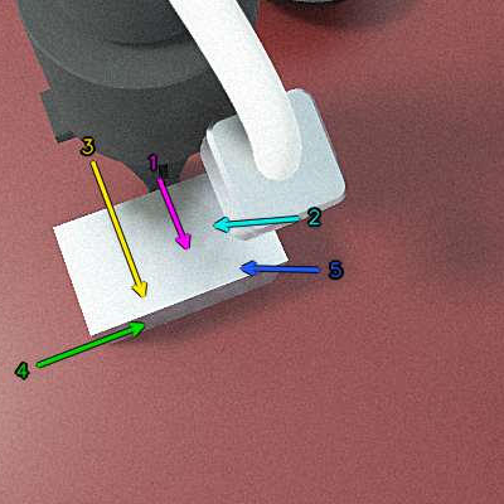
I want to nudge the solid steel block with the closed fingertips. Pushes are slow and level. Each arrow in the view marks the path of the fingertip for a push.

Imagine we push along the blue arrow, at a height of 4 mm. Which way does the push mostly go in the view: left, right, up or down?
left

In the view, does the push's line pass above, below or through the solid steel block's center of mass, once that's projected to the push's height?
Through it

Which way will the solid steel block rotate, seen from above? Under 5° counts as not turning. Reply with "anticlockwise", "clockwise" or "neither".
neither
